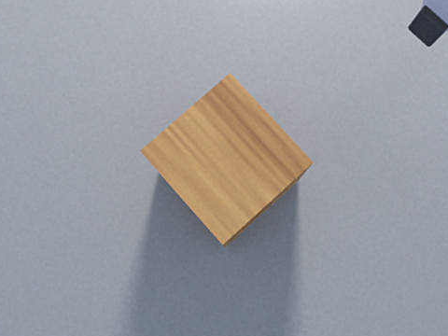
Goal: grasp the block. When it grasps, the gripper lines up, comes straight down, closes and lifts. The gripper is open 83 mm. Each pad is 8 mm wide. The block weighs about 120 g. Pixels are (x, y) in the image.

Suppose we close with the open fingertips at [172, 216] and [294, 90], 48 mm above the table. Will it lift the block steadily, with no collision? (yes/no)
yes
